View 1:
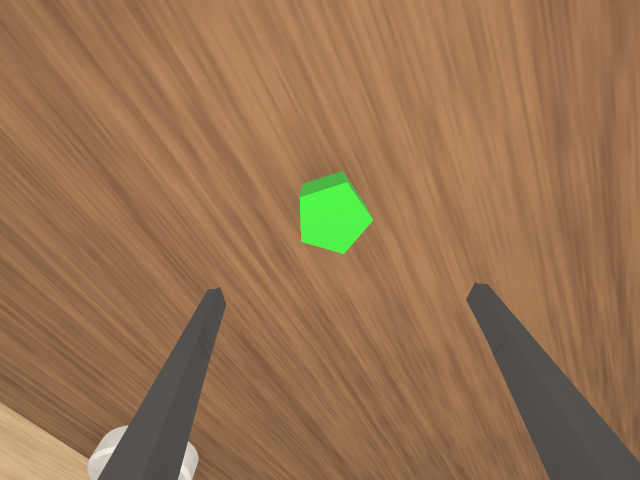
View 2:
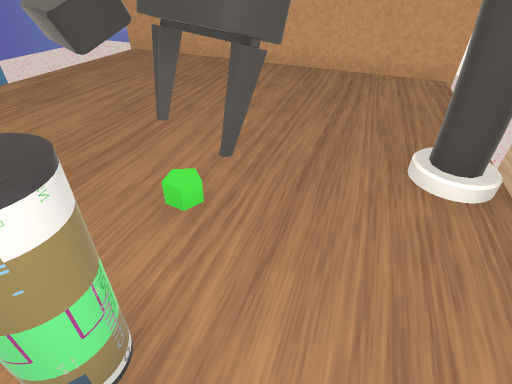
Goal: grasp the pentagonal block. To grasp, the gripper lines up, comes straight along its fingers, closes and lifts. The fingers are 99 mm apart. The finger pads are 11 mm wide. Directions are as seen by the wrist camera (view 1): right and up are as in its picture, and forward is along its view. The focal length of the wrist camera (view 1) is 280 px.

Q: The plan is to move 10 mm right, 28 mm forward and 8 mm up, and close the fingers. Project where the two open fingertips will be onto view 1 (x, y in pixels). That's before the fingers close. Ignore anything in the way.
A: [262, 268] and [460, 264]

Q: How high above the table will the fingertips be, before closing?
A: 35 mm

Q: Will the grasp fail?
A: Yes.

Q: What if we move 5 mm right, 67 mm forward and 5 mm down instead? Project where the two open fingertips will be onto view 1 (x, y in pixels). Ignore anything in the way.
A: [267, 282] and [421, 279]

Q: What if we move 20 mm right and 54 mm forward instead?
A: [289, 277] and [456, 274]
